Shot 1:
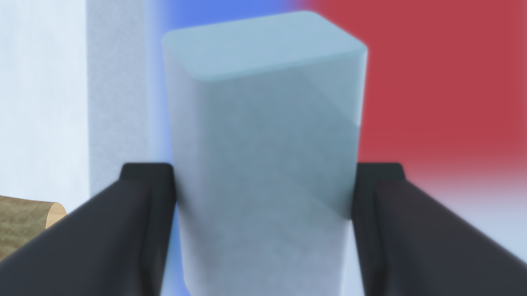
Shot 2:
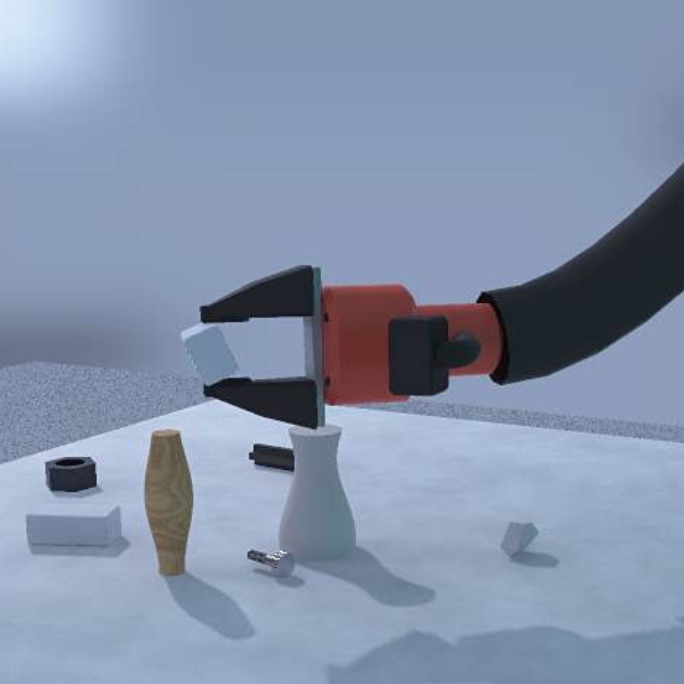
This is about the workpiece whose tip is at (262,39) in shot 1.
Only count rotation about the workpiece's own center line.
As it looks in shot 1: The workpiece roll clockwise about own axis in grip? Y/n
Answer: no
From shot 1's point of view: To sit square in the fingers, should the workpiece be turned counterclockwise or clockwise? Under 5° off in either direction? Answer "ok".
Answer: clockwise
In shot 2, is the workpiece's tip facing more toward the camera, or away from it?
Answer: toward
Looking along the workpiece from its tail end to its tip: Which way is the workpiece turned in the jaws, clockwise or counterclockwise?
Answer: clockwise
